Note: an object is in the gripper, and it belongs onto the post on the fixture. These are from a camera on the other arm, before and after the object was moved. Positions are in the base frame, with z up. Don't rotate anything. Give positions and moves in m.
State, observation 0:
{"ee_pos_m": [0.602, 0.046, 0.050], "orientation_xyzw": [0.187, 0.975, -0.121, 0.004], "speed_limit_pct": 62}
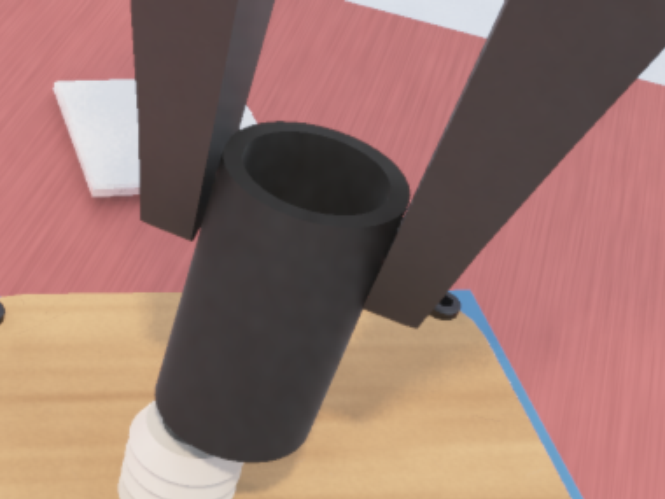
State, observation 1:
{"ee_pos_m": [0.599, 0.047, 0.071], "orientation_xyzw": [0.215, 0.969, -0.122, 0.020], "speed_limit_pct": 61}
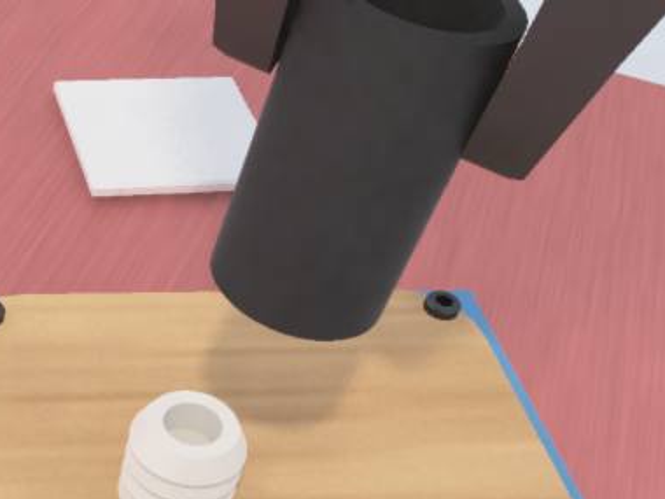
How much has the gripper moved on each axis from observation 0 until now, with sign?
[-0.003, 0.001, 0.021]

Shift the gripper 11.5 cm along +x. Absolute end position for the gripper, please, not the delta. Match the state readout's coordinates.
[0.714, 0.047, 0.071]
